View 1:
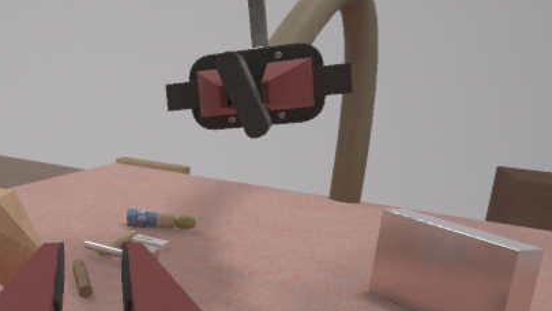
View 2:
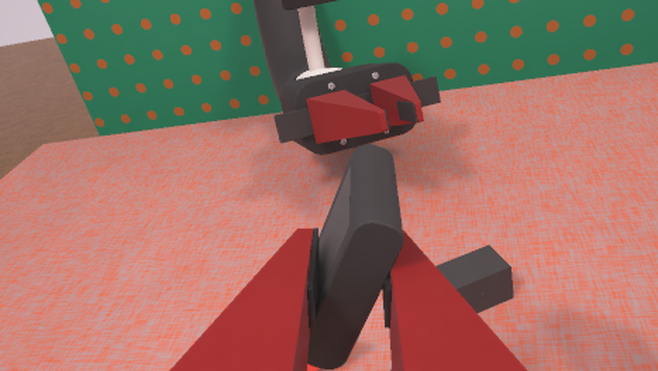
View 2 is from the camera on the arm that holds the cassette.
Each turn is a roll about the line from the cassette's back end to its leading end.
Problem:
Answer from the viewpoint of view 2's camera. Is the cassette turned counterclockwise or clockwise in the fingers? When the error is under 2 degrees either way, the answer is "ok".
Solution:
Clockwise
